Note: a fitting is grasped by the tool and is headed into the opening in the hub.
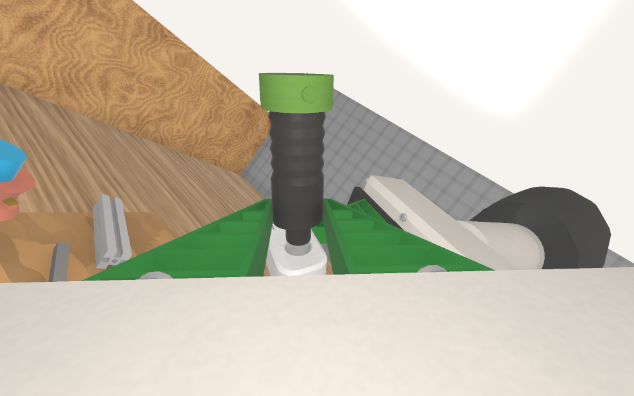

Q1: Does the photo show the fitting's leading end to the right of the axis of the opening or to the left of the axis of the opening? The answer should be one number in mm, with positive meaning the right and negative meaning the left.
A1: 0.2

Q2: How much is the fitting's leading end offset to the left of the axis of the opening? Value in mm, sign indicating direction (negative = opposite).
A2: -0.2

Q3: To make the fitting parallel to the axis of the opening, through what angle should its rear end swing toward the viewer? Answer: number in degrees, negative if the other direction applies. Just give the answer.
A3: 9

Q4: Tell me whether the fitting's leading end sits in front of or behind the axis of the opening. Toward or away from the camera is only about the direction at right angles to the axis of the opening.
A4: In front

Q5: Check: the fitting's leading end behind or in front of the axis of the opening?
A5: In front
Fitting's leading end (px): (298, 238)
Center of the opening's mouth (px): (298, 245)
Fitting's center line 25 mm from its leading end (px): (297, 179)
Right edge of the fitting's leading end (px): (310, 238)
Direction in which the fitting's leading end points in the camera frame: [-0.02, 0.91, 0.42]
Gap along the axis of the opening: 8.3 mm
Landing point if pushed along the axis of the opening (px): (298, 254)
